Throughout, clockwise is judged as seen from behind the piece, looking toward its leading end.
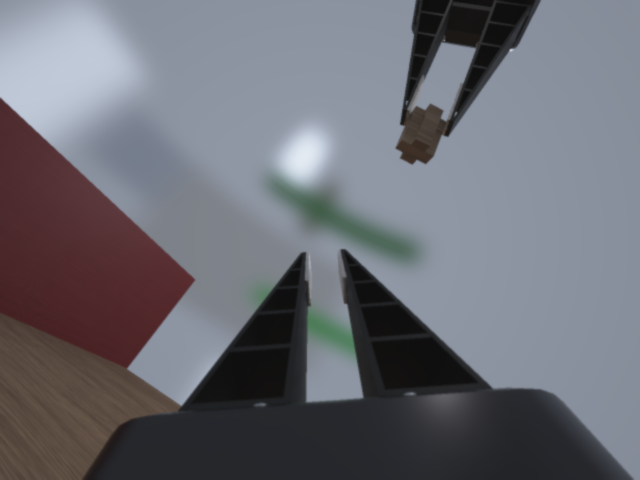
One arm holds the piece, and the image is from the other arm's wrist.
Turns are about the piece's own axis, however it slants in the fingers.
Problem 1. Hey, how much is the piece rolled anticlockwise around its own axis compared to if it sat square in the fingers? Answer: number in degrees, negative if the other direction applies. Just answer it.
18
